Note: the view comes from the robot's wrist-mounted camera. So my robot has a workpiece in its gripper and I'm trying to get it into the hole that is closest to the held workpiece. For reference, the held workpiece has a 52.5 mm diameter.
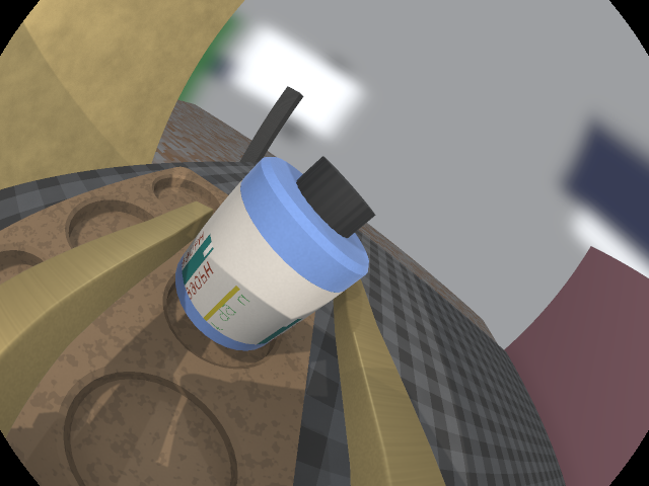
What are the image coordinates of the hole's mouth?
(226, 309)

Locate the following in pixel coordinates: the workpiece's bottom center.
(227, 296)

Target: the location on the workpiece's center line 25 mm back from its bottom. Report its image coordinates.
(262, 263)

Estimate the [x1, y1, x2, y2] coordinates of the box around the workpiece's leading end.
[177, 252, 269, 347]

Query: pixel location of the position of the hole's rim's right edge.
(278, 336)

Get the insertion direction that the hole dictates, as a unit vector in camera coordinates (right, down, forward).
[-0.57, 0.74, 0.35]

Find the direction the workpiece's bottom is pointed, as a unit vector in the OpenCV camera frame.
[-0.74, 0.62, 0.27]

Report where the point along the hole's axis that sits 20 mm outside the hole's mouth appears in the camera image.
(242, 280)

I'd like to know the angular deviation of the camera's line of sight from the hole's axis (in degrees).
42

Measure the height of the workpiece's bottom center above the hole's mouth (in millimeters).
7.5

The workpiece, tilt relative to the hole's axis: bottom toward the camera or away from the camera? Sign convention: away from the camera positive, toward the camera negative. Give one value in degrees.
-1

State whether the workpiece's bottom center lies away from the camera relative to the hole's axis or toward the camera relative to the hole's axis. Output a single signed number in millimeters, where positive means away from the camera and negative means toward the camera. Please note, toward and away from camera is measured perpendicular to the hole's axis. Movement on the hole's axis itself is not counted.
0.5

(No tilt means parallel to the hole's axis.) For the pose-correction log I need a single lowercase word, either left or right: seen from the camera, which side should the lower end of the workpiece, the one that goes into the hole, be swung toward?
right

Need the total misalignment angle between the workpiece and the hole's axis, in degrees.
13
